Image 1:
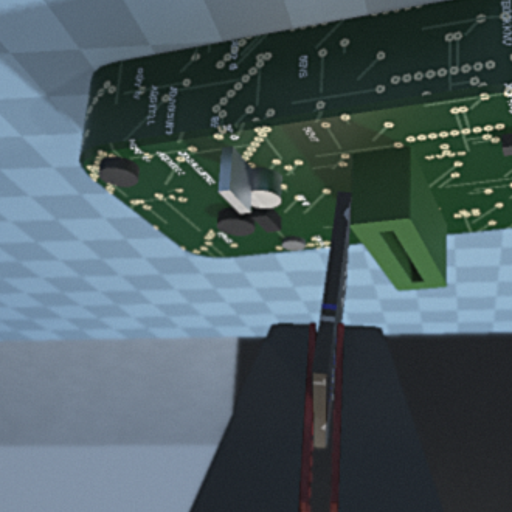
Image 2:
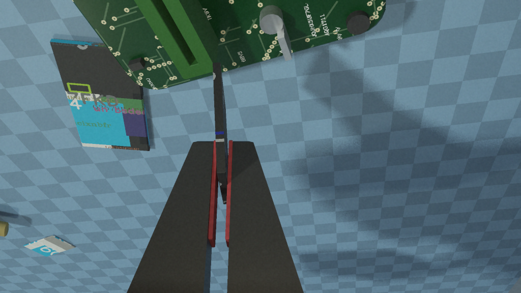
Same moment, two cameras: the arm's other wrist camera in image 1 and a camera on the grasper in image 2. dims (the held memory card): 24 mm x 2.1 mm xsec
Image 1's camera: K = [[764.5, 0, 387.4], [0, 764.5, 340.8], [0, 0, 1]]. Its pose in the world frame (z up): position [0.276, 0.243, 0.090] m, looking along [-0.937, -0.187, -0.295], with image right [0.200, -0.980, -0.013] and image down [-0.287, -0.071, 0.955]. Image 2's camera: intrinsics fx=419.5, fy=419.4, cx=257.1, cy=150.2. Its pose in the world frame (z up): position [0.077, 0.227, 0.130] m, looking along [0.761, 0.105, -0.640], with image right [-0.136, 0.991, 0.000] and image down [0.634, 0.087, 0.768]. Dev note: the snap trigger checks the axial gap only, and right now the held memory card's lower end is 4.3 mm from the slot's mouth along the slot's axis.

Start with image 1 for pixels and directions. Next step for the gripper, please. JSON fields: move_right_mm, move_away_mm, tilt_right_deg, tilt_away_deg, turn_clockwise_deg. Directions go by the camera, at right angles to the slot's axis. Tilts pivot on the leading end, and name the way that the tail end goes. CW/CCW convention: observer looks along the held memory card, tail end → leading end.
{"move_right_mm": 10.7, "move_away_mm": 16.8, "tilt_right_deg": 4, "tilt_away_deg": 15, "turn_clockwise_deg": -19}
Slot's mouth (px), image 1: [403, 259]
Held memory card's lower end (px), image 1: [342, 241]
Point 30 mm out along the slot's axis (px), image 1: [401, 415]
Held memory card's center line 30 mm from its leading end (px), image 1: [321, 401]
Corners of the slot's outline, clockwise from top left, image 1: [378, 232], [392, 231], [424, 281], [411, 282]
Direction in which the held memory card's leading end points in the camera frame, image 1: [0.07, -0.85, 0.53]
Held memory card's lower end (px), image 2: [219, 87]
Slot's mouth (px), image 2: [174, 30]
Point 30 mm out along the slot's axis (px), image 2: [157, 109]
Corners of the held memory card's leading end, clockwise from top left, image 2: [212, 62], [220, 61], [225, 108], [219, 108]
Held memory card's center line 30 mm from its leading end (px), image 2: [224, 182]
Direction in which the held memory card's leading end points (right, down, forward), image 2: [-0.08, -0.90, 0.42]
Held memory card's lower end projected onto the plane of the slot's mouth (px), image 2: [220, 77]
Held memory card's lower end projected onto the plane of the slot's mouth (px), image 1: [343, 217]
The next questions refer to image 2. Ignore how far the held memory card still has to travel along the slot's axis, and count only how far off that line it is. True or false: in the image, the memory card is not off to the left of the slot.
True
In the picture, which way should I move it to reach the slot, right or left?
left
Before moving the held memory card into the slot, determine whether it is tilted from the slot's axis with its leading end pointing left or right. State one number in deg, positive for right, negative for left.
-7
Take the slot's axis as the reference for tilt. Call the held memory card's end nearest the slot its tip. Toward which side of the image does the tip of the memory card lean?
Left
